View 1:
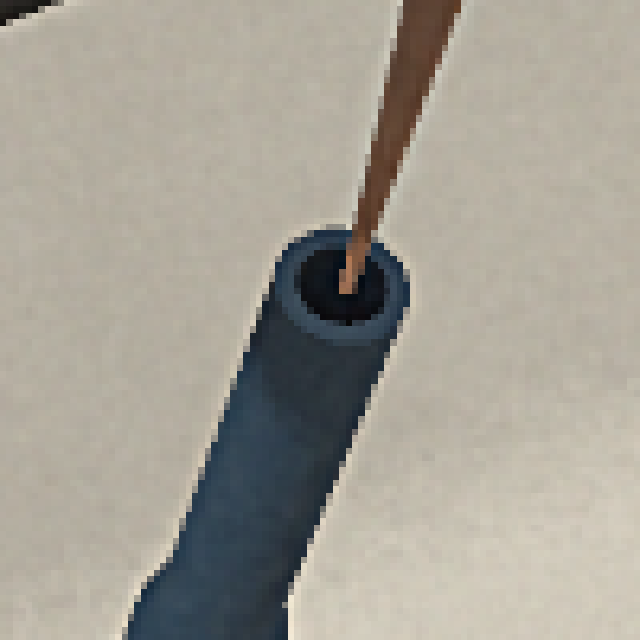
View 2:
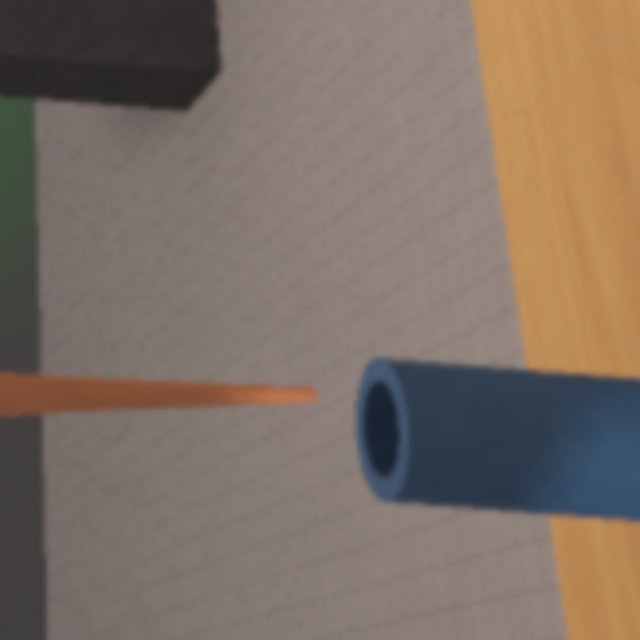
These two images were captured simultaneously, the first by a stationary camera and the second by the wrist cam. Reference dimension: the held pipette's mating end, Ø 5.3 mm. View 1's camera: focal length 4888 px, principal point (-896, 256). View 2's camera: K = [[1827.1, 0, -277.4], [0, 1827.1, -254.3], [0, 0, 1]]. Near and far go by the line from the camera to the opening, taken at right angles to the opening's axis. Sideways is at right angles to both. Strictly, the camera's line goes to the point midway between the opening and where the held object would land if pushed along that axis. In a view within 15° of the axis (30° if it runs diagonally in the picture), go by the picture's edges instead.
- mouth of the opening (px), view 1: (342, 285)
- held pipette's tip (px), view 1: (346, 289)
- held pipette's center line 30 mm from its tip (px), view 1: (418, 50)
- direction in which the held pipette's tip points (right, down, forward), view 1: [0.03, 0.59, 0.81]
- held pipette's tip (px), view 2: (314, 395)
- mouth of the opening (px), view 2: (381, 428)
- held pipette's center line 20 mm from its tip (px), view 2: (54, 394)
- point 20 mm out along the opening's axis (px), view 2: (128, 409)
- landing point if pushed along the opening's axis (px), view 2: (400, 401)
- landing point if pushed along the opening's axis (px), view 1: (330, 331)
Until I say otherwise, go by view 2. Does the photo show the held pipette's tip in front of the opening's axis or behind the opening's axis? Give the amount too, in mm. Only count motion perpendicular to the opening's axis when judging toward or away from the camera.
in front, 4.0 mm
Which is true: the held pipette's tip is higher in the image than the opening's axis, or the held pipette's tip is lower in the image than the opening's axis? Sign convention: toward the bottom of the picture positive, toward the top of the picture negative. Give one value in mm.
-2.1
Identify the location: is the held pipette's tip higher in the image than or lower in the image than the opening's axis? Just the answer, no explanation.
higher
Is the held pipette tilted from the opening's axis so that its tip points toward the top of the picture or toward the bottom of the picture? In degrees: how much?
up, 4.1 deg
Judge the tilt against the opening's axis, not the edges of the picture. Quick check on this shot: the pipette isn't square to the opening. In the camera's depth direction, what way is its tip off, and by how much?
Toward the camera, 2.9°
